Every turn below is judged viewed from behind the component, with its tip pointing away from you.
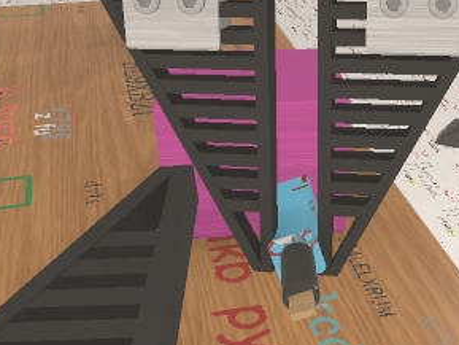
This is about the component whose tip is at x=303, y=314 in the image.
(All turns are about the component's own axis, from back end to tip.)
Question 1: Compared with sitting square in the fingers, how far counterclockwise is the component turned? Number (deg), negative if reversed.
-18
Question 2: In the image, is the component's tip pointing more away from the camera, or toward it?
Toward
